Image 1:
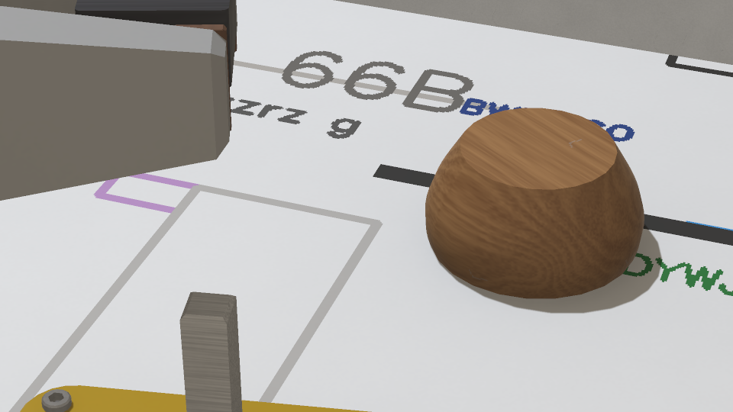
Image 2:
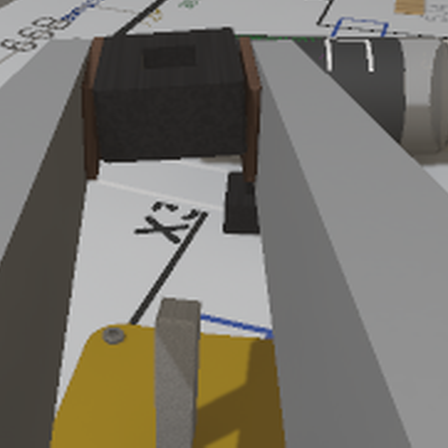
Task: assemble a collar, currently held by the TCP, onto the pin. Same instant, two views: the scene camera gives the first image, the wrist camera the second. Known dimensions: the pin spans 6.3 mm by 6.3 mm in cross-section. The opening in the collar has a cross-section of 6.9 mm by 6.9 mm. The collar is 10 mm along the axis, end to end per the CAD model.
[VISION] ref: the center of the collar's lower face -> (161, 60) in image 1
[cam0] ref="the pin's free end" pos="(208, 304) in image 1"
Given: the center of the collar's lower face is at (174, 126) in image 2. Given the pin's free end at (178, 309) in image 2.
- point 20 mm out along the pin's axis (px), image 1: (199, 177)
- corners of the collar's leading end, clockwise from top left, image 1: (96, 32), (236, 31), (231, 90), (80, 91)
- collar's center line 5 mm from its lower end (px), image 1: (159, 22)
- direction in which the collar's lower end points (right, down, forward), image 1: [-0.01, 0.88, 0.48]
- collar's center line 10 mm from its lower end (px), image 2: (168, 58)
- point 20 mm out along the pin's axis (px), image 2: (180, 210)
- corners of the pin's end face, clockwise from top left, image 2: (165, 297), (196, 300), (192, 321), (159, 317)
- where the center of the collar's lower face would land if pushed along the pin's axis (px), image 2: (172, 325)
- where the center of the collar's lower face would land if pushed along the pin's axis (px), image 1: (179, 300)
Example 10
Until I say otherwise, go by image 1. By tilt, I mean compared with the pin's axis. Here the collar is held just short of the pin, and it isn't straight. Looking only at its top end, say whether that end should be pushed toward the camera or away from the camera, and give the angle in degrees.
Toward the camera, 5°
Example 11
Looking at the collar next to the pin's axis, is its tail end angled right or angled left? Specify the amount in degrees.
right, 1°
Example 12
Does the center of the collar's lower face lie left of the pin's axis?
yes
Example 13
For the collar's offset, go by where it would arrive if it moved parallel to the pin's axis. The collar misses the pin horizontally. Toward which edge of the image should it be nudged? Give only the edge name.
right
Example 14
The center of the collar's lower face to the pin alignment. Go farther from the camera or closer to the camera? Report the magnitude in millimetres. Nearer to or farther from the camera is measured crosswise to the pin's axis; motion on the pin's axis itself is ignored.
closer, 1.3 mm
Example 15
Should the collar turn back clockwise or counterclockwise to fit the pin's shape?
clockwise
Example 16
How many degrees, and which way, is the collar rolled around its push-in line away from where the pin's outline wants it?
10° counterclockwise.
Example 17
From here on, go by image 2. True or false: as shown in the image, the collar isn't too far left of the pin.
False
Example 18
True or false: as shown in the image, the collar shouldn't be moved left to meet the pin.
True
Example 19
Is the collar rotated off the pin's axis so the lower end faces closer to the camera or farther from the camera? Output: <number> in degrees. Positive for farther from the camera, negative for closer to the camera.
-1
